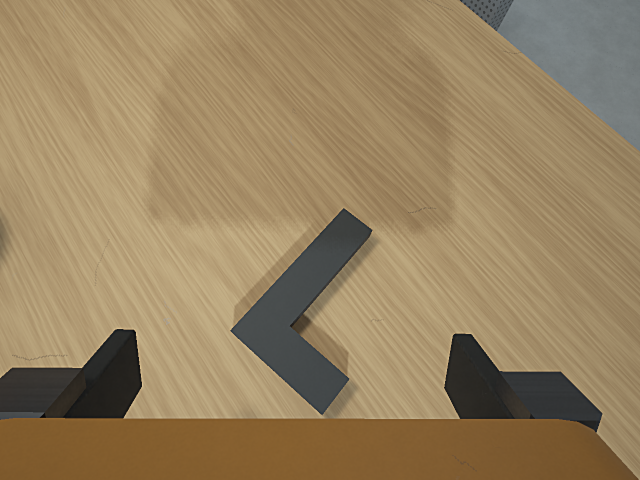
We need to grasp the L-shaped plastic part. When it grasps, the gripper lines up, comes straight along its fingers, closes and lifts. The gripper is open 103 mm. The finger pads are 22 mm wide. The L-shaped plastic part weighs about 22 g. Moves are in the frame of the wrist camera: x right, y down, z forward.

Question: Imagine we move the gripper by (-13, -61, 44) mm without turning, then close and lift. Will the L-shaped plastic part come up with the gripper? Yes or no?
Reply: No

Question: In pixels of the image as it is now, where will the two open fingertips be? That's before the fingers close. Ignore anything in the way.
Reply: (158, 189) and (387, 196)

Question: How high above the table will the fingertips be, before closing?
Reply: 44 mm
